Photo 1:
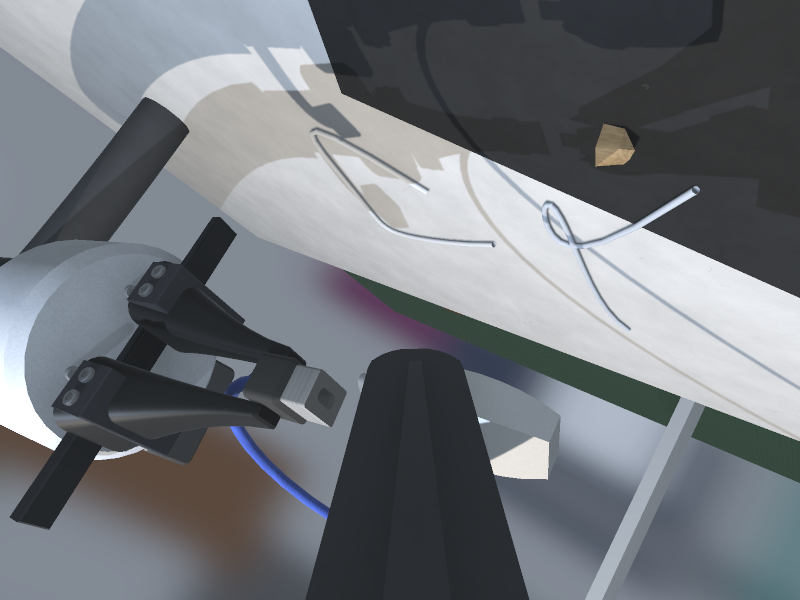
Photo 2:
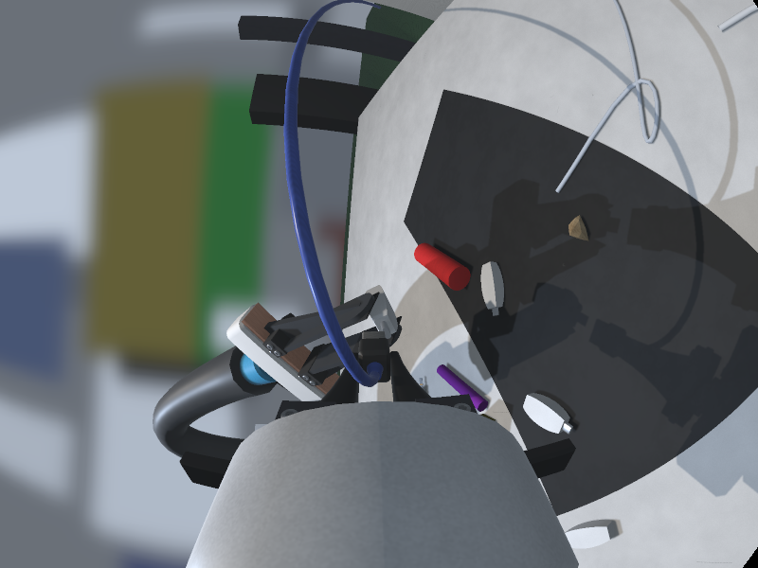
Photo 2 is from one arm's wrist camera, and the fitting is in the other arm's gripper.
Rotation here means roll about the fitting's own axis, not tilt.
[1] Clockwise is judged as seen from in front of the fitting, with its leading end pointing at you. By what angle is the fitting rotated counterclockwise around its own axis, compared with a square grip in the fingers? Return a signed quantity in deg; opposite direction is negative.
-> -15
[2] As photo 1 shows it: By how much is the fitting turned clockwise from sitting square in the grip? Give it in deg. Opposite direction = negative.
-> -15
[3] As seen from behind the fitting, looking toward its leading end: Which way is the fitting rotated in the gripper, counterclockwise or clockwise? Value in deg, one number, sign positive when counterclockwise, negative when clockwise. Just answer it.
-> 15
